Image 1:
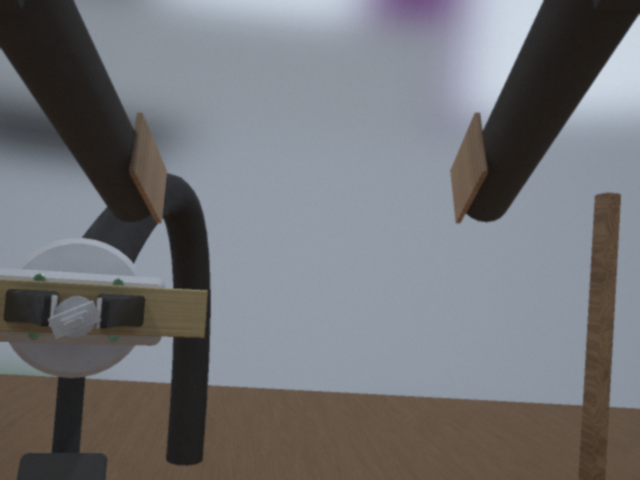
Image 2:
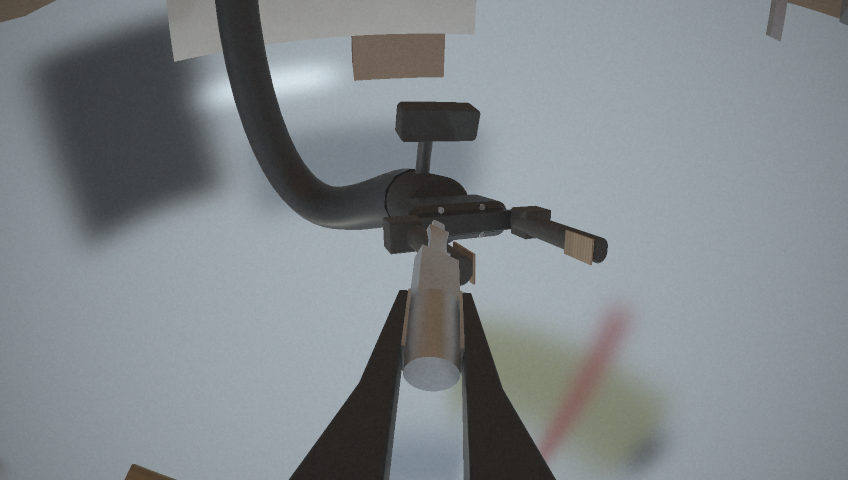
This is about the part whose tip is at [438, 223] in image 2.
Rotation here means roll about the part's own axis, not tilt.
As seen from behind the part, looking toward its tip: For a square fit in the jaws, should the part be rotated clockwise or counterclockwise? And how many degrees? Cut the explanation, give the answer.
counterclockwise, 25.6 deg
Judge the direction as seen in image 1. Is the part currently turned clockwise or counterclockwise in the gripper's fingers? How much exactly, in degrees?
counterclockwise, 25.6 deg
